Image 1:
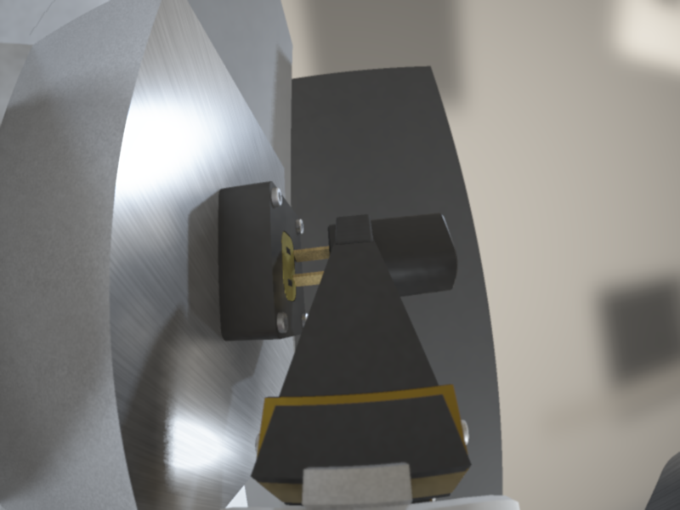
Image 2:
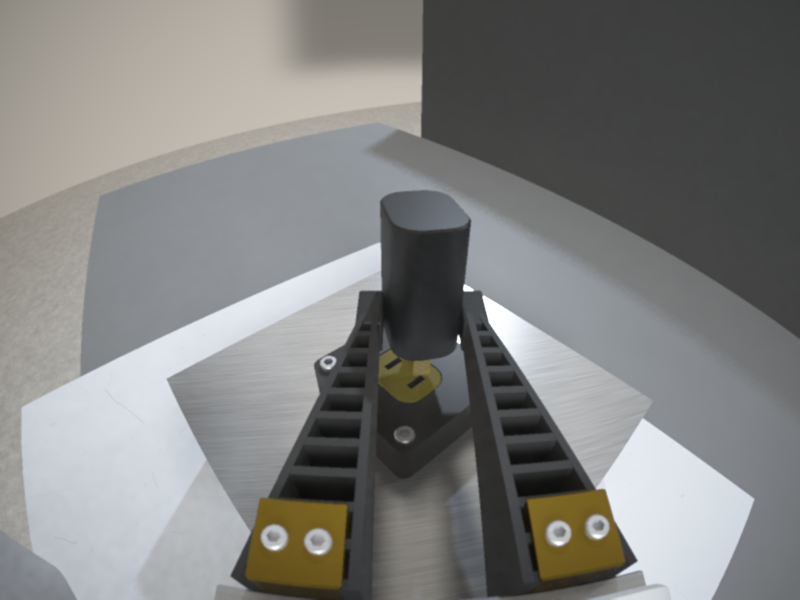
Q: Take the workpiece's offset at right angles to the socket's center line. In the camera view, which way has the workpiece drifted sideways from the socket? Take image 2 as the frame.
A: To the right
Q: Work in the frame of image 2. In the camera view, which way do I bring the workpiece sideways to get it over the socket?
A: To the left
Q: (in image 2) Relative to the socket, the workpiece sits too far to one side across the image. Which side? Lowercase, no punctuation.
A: right
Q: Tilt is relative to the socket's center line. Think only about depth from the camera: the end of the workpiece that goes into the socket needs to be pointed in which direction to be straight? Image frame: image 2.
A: Away from the camera
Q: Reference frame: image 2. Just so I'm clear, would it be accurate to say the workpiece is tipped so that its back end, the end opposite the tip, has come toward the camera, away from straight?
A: No
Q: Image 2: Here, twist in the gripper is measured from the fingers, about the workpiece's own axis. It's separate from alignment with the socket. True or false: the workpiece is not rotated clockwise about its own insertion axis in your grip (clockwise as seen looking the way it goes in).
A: True
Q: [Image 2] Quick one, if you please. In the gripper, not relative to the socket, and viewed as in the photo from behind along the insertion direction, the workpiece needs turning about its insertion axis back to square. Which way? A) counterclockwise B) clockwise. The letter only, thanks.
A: B
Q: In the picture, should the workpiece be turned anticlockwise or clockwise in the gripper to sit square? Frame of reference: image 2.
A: clockwise
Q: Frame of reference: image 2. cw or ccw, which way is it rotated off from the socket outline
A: cw
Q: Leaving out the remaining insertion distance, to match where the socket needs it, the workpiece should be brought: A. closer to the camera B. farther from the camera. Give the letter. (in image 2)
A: A
